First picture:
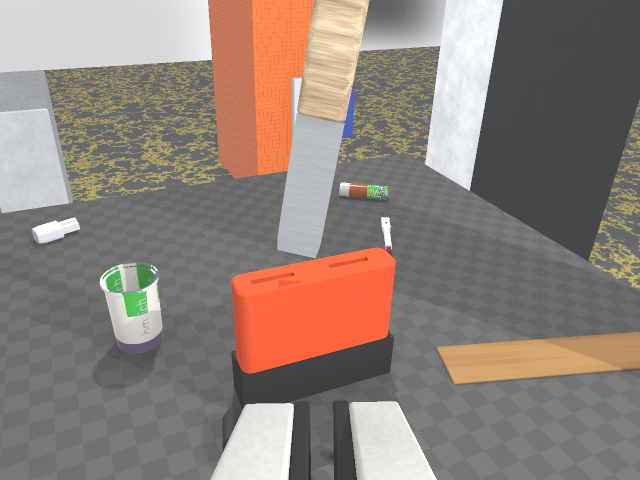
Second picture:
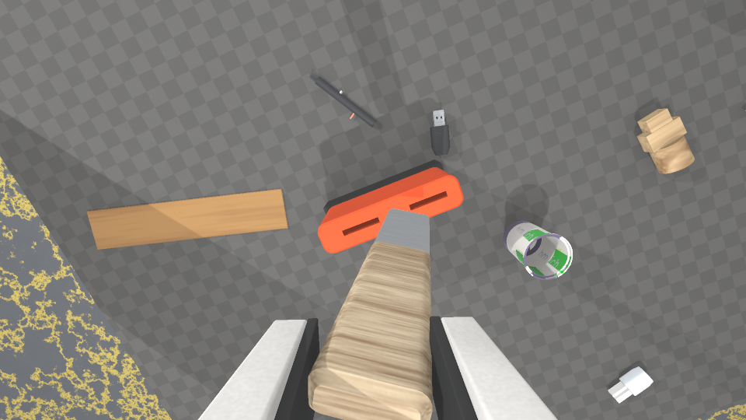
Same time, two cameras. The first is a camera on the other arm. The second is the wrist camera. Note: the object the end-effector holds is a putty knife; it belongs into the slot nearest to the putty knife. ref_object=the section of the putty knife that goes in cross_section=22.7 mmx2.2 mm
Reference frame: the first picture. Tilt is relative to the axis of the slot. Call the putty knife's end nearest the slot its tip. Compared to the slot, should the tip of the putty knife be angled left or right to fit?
Right.

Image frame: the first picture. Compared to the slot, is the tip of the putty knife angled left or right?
Left.

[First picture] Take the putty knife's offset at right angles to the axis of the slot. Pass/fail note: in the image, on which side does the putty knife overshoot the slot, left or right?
Right

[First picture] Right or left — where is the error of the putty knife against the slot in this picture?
Right

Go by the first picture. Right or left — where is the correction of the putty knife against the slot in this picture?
Left

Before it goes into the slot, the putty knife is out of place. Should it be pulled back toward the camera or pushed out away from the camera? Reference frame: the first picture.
Pulled back

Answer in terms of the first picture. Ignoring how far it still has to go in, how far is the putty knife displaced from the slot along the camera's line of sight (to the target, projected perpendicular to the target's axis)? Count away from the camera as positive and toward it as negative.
+4.1 mm

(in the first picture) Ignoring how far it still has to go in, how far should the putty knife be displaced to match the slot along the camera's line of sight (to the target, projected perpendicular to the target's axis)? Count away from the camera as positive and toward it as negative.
-4.1 mm

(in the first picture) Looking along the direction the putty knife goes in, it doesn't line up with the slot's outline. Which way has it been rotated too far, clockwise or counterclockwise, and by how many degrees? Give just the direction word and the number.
clockwise 31

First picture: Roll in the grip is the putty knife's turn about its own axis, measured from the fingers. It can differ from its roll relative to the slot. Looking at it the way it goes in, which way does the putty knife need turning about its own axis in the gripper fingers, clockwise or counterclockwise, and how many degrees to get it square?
10° counterclockwise

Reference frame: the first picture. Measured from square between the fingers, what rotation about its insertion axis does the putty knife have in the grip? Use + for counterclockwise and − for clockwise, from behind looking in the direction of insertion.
-10°

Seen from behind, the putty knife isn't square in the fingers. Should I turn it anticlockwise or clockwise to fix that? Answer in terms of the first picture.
anticlockwise
